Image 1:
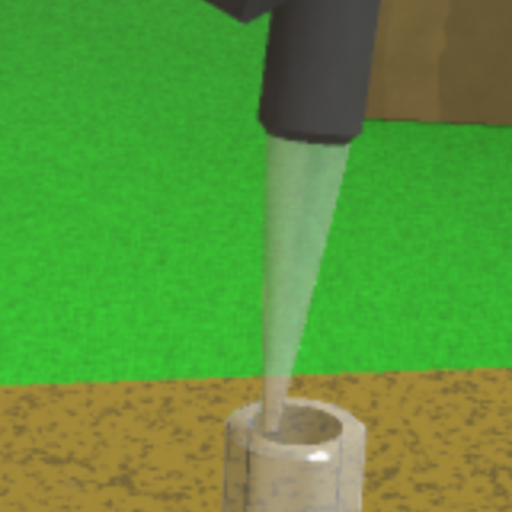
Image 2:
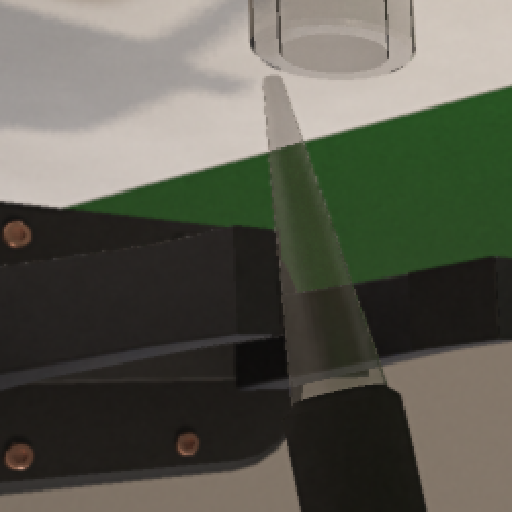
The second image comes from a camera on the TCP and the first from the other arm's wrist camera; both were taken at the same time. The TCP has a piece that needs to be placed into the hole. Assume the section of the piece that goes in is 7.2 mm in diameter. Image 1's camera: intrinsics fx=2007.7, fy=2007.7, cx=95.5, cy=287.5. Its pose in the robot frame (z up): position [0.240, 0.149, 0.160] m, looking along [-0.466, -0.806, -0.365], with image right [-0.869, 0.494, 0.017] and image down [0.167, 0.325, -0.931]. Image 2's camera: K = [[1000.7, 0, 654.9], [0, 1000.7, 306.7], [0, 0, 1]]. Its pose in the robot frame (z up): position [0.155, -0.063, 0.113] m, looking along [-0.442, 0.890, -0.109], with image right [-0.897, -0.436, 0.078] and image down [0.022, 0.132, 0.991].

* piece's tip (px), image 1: (269, 429)
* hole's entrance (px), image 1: (295, 425)
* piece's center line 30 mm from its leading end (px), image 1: (314, 89)
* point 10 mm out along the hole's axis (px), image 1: (301, 322)
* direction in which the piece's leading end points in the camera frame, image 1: [-0.11, 0.97, 0.23]
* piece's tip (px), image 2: (272, 78)
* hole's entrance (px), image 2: (334, 54)
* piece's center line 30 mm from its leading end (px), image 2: (351, 446)
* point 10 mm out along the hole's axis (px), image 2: (340, 176)
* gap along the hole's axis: 2 mm
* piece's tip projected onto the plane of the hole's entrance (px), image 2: (271, 59)
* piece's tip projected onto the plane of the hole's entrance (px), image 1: (268, 445)
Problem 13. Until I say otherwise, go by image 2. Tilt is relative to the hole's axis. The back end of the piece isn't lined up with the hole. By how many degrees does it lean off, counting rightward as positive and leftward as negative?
+9°
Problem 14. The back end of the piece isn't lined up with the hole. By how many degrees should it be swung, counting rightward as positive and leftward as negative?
-9°
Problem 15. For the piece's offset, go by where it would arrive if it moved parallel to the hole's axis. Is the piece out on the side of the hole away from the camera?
Yes
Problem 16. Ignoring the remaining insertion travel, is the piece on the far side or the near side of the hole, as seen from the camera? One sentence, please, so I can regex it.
It is on the far side.
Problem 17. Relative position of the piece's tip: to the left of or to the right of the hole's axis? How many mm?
left, 5 mm
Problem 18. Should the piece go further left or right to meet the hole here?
right
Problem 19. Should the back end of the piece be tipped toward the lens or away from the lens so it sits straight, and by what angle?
Away from the lens, 3°
